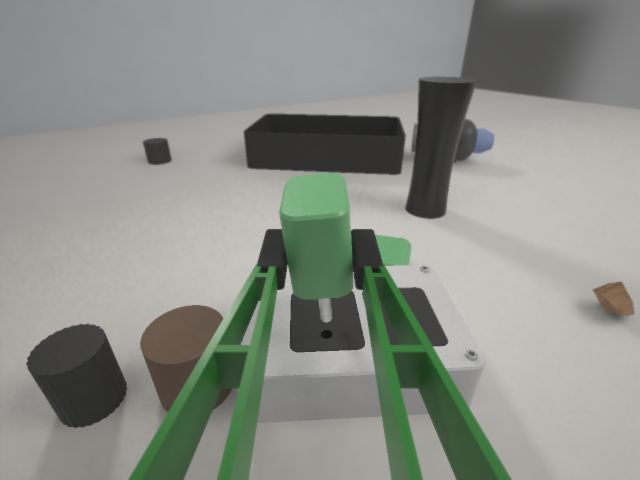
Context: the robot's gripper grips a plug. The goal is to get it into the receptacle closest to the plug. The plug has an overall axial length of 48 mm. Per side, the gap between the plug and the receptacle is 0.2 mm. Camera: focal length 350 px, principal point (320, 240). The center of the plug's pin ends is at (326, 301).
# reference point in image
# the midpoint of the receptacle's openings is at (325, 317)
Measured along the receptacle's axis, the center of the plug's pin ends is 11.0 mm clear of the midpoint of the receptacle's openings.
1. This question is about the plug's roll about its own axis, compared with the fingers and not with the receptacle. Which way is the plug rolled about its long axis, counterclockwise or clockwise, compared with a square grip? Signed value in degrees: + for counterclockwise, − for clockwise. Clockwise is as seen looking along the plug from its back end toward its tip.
0.1
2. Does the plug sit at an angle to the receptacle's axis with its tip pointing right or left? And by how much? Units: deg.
right, 5.2°
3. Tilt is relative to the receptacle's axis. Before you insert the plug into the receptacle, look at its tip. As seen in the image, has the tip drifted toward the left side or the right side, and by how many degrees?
The right side, 5.2 degrees
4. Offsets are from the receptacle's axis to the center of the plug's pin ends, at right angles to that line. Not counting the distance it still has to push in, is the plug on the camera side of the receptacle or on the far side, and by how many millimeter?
On the camera side, 2.7 mm.
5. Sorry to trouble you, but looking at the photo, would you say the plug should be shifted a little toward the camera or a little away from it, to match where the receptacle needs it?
away
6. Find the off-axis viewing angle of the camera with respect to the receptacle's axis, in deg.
47.1°
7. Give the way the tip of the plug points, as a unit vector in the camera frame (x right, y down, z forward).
[0.09, 0.84, 0.53]
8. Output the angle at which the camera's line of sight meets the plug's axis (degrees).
47.8°
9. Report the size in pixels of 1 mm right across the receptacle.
2.4
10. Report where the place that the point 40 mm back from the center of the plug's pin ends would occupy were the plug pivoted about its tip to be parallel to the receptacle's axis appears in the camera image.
(327, 210)
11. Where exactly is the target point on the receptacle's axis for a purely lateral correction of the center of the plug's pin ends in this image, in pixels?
(325, 297)
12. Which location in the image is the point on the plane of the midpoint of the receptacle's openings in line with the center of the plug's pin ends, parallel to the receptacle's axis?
(325, 322)
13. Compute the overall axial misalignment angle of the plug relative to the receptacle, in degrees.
5.5°
